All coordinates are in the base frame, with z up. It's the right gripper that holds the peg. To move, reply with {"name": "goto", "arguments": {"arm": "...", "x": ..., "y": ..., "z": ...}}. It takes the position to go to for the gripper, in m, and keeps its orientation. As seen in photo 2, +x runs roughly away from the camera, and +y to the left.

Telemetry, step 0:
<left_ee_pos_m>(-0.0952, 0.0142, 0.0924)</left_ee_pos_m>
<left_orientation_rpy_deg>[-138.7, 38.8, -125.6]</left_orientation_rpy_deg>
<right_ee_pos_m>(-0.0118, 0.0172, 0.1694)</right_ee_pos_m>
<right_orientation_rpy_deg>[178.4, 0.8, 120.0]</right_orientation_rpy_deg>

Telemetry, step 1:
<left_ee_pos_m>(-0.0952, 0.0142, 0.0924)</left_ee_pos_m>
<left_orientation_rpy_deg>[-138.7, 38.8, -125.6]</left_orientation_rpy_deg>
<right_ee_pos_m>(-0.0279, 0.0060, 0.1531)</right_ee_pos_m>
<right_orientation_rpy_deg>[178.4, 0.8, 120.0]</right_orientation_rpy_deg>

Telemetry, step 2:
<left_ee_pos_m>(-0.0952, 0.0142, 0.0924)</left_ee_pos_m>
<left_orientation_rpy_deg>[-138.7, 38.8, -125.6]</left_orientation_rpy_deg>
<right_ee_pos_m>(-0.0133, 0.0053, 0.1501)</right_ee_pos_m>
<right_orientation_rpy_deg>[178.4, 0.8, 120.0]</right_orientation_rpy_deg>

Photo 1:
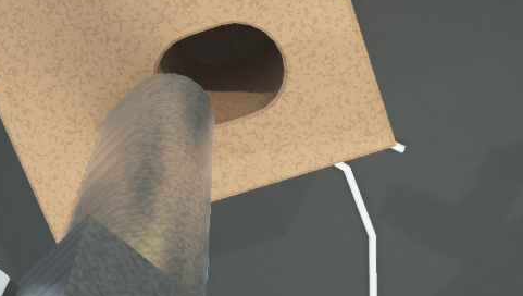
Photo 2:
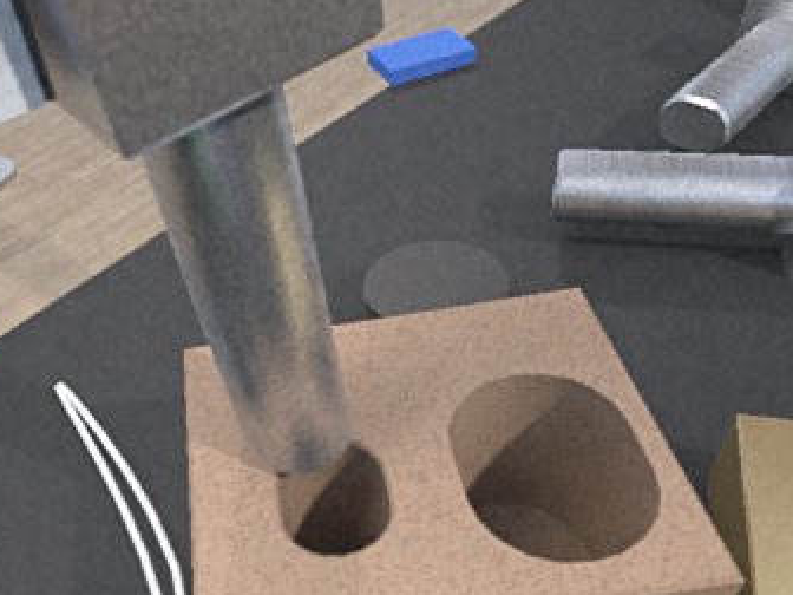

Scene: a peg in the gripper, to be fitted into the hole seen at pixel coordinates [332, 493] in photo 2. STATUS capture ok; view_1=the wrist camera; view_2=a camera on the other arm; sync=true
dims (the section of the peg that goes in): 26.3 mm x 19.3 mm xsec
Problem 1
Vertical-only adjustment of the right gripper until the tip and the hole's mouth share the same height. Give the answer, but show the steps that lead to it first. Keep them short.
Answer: Now at (-0.0133, 0.0053, 0.1501)
Move by (0.0000, 0.0000, -0.0023)
x: -0.0133 + 0.0000 = -0.0133
y: 0.0053 + 0.0000 = 0.0053
z: 0.1501 - 0.0023 = 0.1478
Answer: {"name": "goto", "arguments": {"arm": "right", "x": -0.0133, "y": 0.0053, "z": 0.1478}}
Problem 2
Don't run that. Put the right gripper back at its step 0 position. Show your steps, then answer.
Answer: Now at (-0.0133, 0.0053, 0.1501)
Move by (0.0015, 0.0119, 0.0193)
x: -0.0133 + 0.0015 = -0.0118
y: 0.0053 + 0.0119 = 0.0172
z: 0.1501 + 0.0193 = 0.1694
Answer: {"name": "goto", "arguments": {"arm": "right", "x": -0.0118, "y": 0.0172, "z": 0.1694}}
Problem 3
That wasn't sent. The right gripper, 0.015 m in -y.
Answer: {"name": "goto", "arguments": {"arm": "right", "x": -0.0133, "y": -0.0097, "z": 0.1501}}
